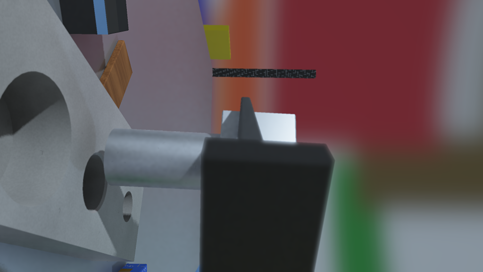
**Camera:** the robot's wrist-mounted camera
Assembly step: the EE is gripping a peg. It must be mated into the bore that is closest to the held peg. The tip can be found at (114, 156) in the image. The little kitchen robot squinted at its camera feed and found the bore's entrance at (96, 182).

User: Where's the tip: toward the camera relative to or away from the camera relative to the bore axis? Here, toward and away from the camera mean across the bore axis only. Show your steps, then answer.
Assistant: Tip at (114, 156), bore at (96, 182)
Gap along the axis ≈ 10.8 mm
Pushed straight in, it lands at (91, 156)
Its miss has a component of 6.5 px toward the camera
Scale that way ≈ 0.88 px/mm
Offset = 6.5 / 0.88 = 7.4 mm
Answer: toward
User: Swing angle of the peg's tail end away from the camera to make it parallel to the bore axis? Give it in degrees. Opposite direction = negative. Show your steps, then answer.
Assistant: If it were straight, the peg would be seen about 70° from end-on
It's seen about 71° from end-on
Its tail end leans 71 - 70 = 1° away from the camera, so its tip points toward the camera
Answer: -1
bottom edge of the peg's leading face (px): (111, 185)
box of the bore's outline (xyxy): [83, 154, 106, 210]
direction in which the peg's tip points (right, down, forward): [-1.00, -0.06, -0.02]
